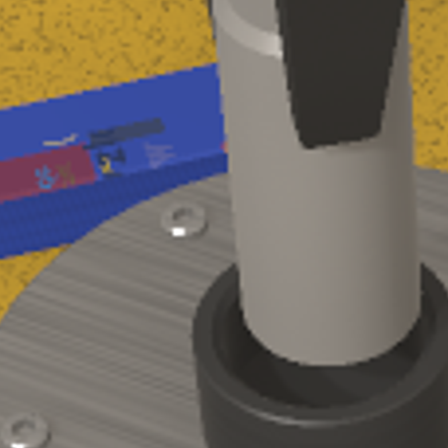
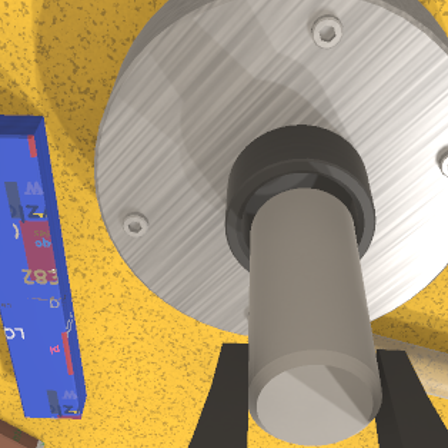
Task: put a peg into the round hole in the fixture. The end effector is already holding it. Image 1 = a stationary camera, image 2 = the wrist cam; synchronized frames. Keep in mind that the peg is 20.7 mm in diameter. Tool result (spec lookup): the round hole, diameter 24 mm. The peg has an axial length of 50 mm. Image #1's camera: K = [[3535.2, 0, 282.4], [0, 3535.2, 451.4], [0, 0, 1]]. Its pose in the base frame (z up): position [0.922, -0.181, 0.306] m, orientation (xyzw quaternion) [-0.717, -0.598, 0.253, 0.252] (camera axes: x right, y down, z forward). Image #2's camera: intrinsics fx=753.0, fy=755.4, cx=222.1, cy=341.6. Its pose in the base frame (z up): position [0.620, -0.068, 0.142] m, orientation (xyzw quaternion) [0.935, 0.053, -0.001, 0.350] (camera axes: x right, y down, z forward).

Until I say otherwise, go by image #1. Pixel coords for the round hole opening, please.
[323, 325]
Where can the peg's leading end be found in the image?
[332, 309]
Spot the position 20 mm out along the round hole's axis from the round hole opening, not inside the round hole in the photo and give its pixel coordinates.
[314, 201]
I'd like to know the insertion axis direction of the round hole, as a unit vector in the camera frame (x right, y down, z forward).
[0.06, 0.66, 0.74]
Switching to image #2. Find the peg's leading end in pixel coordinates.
[301, 229]
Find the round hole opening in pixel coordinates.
[299, 228]
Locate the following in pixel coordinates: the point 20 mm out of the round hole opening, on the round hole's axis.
[304, 287]
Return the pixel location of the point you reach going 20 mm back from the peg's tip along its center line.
[306, 289]
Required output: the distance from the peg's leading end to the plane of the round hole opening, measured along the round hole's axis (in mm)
2.4
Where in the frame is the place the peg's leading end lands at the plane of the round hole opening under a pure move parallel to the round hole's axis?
[301, 223]
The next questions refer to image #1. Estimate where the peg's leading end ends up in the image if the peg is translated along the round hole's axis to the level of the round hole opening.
[333, 324]
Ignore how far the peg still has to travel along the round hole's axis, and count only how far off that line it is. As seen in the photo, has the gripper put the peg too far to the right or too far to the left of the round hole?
It has put it too far to the right.
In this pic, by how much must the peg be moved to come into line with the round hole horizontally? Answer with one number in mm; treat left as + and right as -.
+1.2 mm
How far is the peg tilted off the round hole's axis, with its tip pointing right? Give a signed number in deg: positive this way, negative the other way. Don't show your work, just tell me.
0.0
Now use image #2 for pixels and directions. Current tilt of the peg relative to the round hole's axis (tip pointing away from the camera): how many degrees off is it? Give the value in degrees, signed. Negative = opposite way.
0.0
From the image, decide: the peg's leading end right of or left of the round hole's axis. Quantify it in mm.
0.4 mm right
